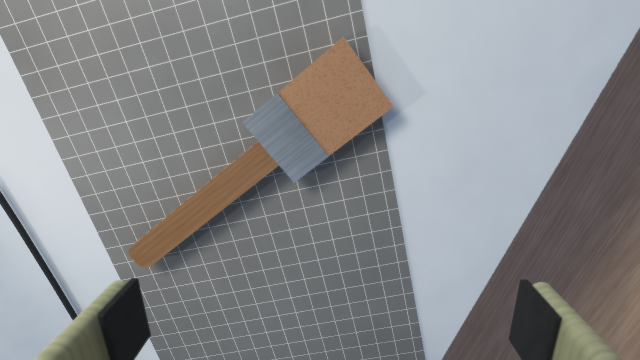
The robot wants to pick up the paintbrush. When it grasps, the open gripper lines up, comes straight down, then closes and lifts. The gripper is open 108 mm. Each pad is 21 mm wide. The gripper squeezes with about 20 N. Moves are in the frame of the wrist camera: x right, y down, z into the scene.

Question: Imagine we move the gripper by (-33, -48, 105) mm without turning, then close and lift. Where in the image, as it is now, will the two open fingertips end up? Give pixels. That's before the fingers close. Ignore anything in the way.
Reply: (180, 163) and (358, 161)

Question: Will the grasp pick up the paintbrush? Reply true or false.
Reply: true
